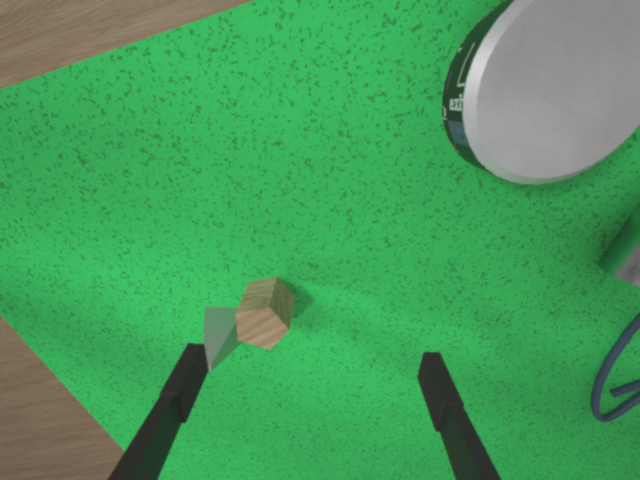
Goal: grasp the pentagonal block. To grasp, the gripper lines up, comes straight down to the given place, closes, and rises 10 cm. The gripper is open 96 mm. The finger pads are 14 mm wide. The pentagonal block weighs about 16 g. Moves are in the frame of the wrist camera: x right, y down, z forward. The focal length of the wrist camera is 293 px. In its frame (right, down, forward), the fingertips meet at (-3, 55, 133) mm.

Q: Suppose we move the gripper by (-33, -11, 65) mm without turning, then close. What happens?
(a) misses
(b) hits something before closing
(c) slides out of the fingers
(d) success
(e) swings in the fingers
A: d

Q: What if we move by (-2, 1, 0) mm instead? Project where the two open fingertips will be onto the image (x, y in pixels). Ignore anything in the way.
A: (202, 358) and (415, 366)

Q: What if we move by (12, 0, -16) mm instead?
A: (222, 373) and (464, 382)

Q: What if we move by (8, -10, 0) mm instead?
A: (225, 334) and (437, 342)
